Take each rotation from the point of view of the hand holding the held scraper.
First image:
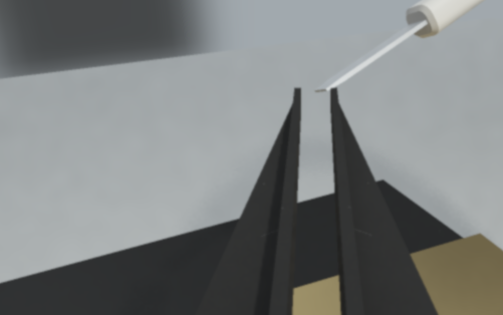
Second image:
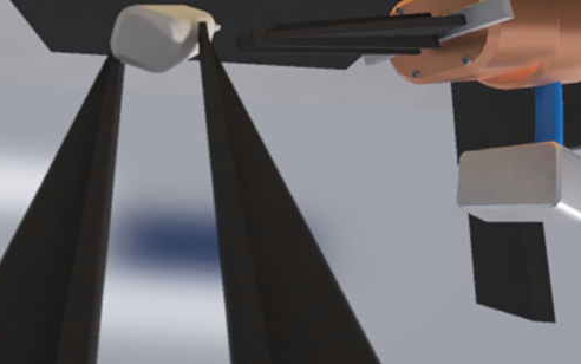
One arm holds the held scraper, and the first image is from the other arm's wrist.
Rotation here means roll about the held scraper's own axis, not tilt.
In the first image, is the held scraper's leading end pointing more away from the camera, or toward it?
Toward

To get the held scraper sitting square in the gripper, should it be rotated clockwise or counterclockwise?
Counterclockwise
